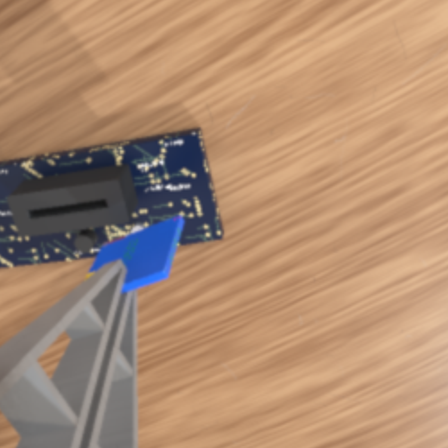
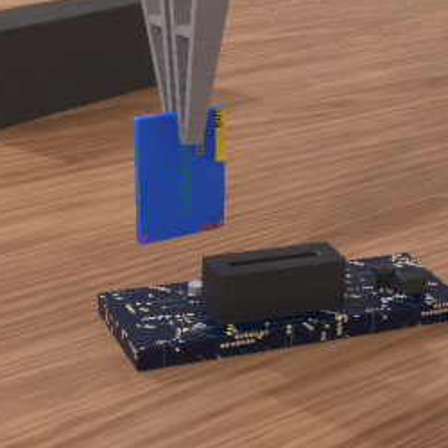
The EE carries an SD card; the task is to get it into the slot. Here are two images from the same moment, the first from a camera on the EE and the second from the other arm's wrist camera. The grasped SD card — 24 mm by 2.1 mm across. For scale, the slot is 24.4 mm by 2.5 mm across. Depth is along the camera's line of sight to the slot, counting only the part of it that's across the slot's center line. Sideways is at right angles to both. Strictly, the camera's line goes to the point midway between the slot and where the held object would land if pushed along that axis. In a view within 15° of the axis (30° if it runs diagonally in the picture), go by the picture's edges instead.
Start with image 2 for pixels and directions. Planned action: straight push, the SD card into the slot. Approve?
Not yet. Turn the SD card 12° clockwise, as seen from its rear end. Move the SD card 23.6 mm to the right and 0.9 mm further from the camera. Then guide it straight in.
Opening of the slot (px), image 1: (66, 209)
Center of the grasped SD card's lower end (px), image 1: (143, 232)
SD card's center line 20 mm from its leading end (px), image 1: (129, 266)
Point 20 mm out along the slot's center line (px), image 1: (45, 239)
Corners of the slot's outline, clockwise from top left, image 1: (27, 211), (105, 200), (107, 207), (29, 218)
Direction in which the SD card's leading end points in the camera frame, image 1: [0.00, -0.22, 0.98]
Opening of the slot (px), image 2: (274, 258)
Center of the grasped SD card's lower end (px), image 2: (181, 234)
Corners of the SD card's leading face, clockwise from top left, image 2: (136, 242), (219, 224), (224, 227), (140, 245)
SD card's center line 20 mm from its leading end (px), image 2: (180, 159)
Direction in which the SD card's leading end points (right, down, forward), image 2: [-0.09, 0.89, 0.44]
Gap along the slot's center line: 6.3 mm
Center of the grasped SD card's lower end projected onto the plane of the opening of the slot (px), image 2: (181, 257)
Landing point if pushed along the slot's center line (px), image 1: (147, 223)
